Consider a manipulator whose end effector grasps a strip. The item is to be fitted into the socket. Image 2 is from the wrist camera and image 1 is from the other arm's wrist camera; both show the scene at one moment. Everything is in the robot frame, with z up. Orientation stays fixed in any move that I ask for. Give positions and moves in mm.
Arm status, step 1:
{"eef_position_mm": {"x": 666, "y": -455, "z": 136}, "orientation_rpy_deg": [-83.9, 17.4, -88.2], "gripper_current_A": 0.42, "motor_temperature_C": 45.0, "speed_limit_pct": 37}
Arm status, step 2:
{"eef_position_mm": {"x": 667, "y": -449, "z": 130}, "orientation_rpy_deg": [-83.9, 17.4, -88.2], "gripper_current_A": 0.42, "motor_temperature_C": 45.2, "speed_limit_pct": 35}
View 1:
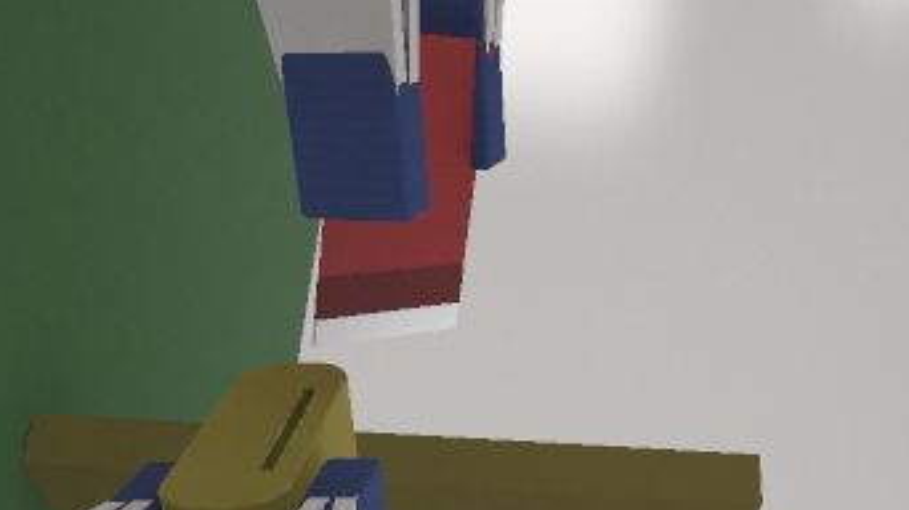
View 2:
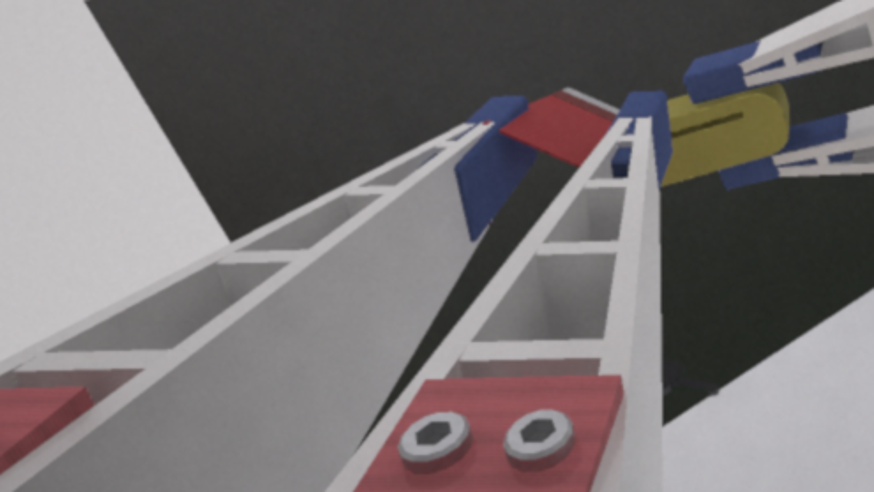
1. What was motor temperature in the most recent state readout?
45.2 C
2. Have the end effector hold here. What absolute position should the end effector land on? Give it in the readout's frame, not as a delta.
{"x": 667, "y": -449, "z": 130}
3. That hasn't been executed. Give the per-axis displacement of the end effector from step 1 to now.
{"x": 1, "y": 6, "z": -6}
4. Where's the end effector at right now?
{"x": 667, "y": -449, "z": 130}
